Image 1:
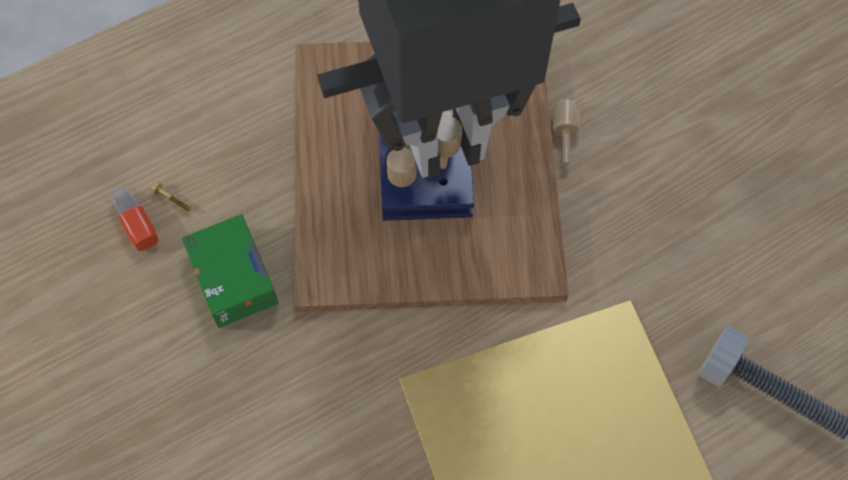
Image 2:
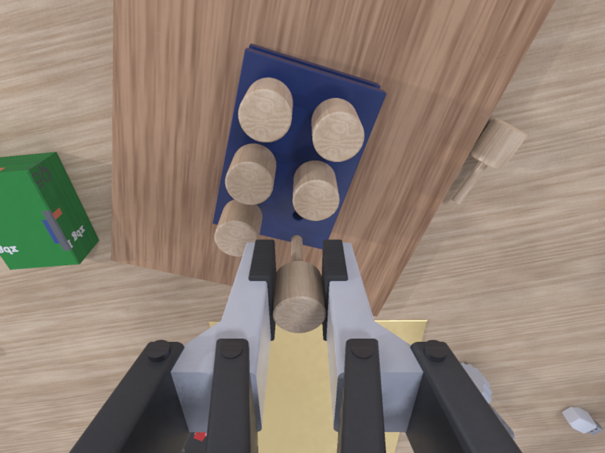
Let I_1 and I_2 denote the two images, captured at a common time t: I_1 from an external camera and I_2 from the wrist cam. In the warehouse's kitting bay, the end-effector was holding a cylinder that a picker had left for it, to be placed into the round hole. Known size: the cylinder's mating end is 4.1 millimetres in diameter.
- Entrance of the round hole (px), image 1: (443, 181)
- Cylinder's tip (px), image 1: (442, 165)
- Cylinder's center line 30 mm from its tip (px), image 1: (446, 135)
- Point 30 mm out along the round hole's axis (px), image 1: (444, 153)
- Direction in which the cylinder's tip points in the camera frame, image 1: [-0.04, 0.40, 0.91]
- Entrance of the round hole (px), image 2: (298, 215)
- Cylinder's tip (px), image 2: (296, 239)
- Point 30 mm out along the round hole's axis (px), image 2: (297, 262)
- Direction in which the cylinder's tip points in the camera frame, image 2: [-0.04, -0.55, 0.83]
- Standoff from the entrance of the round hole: 17.6 mm
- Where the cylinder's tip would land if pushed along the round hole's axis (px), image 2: (297, 214)
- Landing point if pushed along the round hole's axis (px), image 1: (442, 181)
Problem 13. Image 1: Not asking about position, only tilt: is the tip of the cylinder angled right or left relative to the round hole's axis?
Left
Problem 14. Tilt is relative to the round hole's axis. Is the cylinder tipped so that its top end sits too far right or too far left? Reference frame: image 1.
right
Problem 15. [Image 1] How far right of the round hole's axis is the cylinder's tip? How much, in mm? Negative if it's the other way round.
-0.6
